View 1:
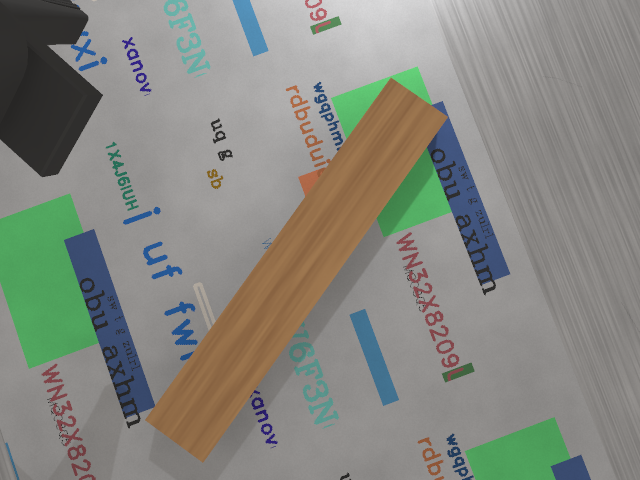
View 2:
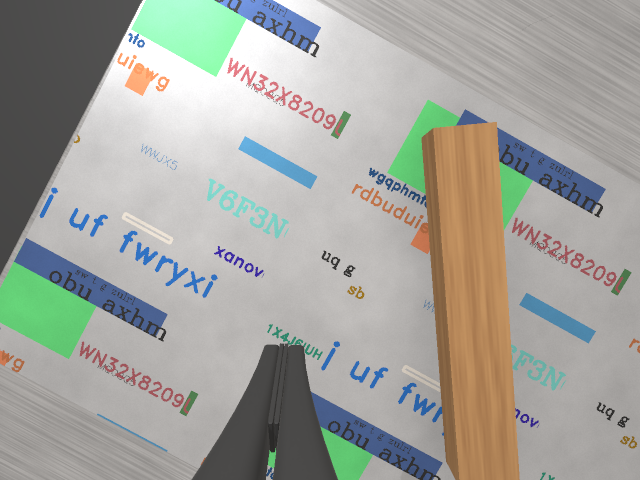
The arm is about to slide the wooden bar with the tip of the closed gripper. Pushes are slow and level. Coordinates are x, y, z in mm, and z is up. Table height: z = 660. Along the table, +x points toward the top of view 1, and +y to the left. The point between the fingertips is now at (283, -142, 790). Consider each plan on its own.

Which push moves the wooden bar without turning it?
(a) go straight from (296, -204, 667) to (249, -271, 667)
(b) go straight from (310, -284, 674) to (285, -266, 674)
(b)
